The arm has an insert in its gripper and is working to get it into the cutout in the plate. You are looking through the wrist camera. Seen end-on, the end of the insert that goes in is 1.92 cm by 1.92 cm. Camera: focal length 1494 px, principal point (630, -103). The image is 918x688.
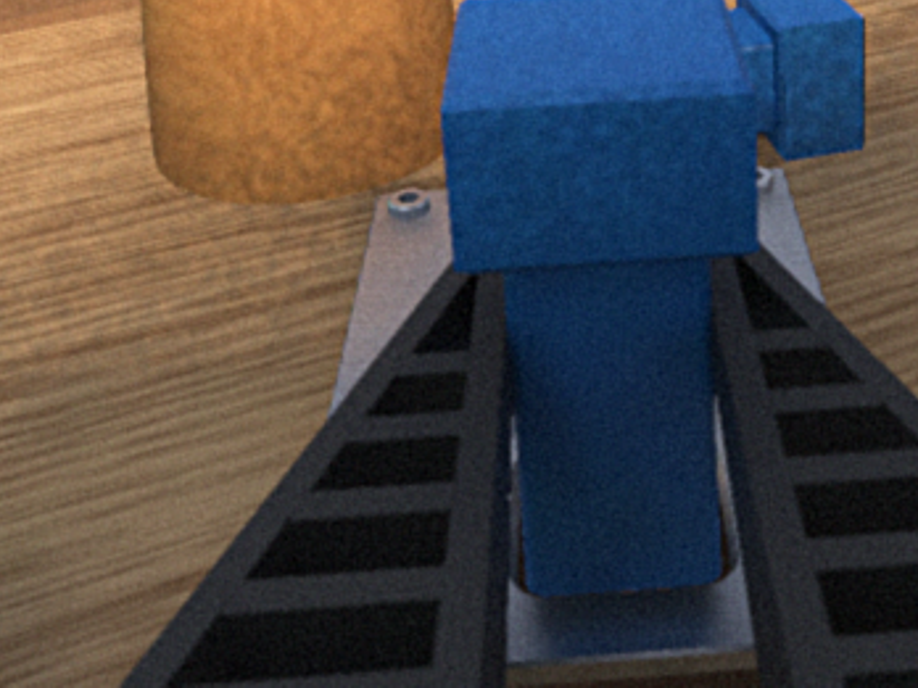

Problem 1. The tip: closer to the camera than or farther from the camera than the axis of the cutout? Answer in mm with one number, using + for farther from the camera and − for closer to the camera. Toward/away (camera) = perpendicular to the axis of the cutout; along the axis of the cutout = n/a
-4

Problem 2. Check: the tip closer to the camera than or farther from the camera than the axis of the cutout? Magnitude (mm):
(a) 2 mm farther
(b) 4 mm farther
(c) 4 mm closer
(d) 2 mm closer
c

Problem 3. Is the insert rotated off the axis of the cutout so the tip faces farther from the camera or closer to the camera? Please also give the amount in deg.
2 degrees closer

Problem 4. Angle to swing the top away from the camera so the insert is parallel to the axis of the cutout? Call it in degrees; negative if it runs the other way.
-2

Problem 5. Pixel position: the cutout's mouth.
(620, 510)

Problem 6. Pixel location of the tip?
(620, 527)

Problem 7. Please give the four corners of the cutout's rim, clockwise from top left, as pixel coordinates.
(519, 450), (712, 437), (734, 577), (515, 594)

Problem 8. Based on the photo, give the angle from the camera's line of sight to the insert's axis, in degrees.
51

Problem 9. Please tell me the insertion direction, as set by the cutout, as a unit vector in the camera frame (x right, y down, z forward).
[0.04, 0.95, 0.30]

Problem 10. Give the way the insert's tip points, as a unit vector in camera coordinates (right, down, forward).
[0.05, 0.96, 0.27]

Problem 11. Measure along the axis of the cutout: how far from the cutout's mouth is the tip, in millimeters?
1 mm

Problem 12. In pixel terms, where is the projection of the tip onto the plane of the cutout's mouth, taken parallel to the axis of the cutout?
(621, 539)

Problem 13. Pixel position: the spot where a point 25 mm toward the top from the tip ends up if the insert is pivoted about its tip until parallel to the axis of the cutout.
(609, 318)
